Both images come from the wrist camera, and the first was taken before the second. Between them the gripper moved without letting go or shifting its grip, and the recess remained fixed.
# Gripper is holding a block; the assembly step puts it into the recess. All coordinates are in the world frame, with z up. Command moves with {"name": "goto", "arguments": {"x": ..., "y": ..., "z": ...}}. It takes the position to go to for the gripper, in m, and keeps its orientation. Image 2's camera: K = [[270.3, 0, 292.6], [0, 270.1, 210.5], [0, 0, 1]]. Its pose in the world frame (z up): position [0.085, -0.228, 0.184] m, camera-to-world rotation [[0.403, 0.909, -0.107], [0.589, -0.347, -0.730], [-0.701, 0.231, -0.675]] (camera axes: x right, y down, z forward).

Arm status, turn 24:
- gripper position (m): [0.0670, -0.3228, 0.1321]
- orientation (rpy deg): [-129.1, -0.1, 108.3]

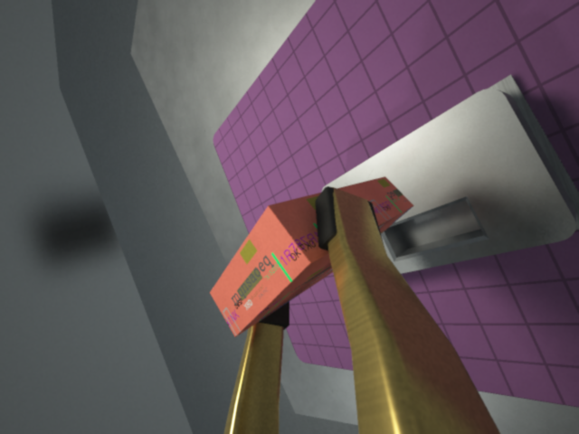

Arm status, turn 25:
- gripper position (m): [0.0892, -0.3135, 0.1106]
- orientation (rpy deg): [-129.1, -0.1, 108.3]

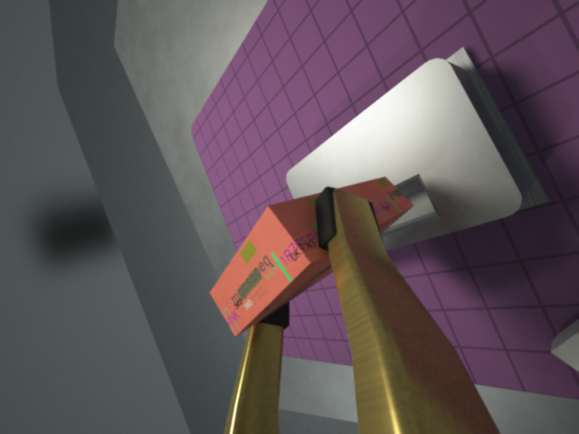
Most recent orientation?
[-129.1, -0.1, 108.3]

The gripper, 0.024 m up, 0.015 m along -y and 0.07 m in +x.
{"name": "goto", "arguments": {"x": 0.1592, "y": -0.3285, "z": 0.1346}}

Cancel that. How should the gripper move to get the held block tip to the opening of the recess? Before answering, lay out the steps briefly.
Now at [0.0892, -0.3135, 0.1106]
Move by [0.0000, 0.0006, -0.0212]
x: 0.0892 + 0.0000 = 0.0892
y: -0.3135 + 0.0006 = -0.3129
z: 0.1106 - 0.0212 = 0.0894
Final answer: {"name": "goto", "arguments": {"x": 0.0892, "y": -0.3129, "z": 0.0894}}

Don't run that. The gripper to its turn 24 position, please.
{"name": "goto", "arguments": {"x": 0.0670, "y": -0.3228, "z": 0.1321}}
